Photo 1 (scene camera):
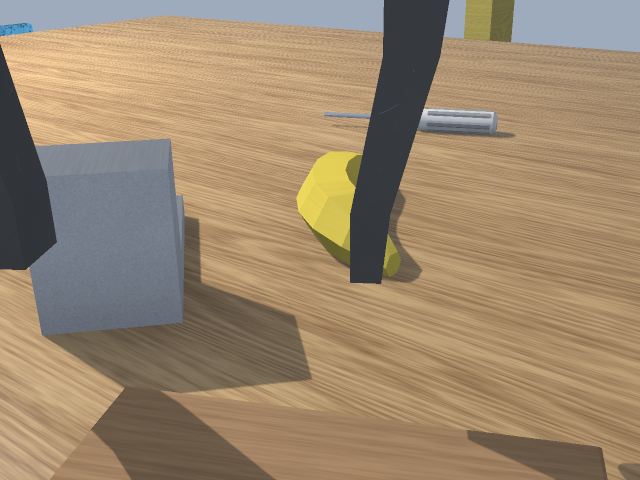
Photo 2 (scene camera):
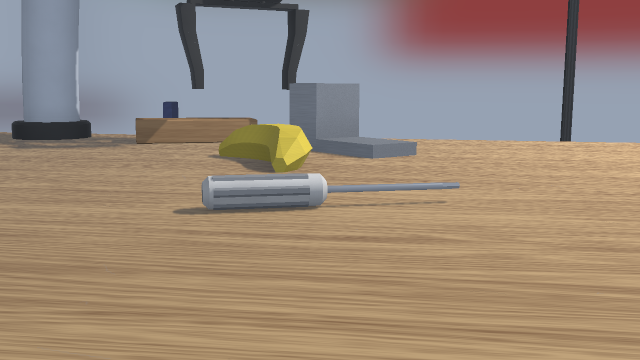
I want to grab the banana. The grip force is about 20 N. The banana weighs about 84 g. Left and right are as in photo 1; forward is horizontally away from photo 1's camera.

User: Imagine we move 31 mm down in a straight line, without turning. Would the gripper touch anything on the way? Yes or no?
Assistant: No
